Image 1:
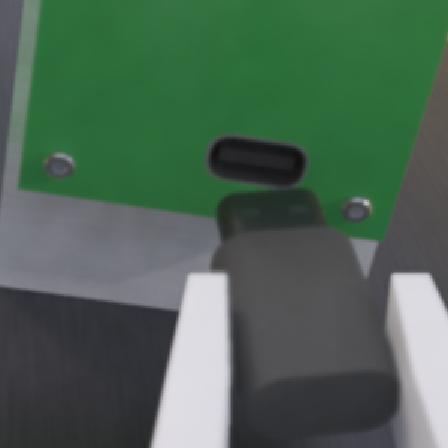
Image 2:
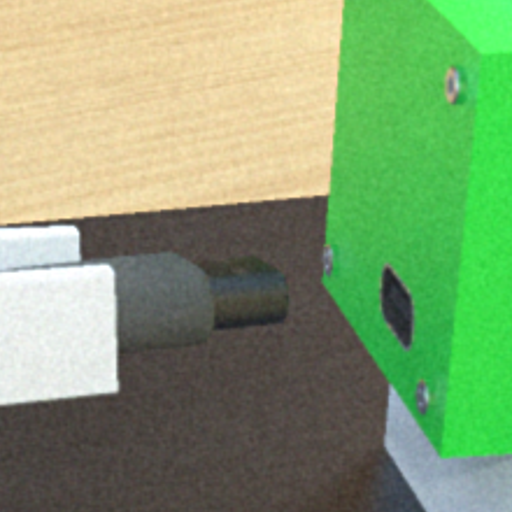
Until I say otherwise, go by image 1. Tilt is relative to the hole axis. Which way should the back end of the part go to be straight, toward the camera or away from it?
Toward the camera, by 2°.
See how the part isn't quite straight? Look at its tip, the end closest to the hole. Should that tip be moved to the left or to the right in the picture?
Right
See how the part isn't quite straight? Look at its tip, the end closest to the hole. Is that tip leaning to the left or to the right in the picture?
Left
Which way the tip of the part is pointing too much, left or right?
It points too much to the left.
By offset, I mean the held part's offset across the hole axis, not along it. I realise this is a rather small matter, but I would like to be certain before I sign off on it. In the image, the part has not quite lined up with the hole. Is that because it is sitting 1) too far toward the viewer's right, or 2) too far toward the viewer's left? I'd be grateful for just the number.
1
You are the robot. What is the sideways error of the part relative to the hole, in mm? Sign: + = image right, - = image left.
+1 mm
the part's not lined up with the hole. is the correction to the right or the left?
to the left
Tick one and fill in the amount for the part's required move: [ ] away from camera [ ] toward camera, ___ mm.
Away from camera, 3 mm
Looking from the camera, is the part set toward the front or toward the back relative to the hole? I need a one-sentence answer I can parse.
It is set toward the front.
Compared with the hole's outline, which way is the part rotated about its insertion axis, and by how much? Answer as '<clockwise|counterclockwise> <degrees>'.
counterclockwise 10
